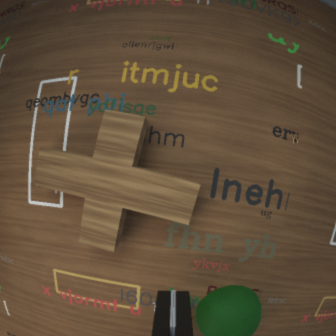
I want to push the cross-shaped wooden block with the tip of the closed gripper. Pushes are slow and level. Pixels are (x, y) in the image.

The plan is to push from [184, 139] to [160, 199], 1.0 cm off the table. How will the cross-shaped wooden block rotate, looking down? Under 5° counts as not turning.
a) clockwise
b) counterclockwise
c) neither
a
